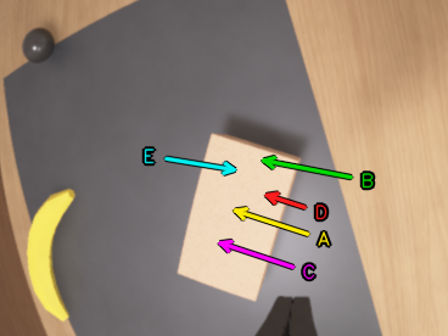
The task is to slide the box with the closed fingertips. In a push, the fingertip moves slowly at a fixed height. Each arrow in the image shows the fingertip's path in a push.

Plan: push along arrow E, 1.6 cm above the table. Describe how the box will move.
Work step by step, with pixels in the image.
The push goes from (166, 158) to (234, 169).
In the image, it goes mostly right.
The center of mass is at (238, 215).
The push's line passes above the center of mass.
Pushing right, above the center of mass, turns it clockwise.
Answer: It slides, and turns clockwise by about 20° (seen from above).
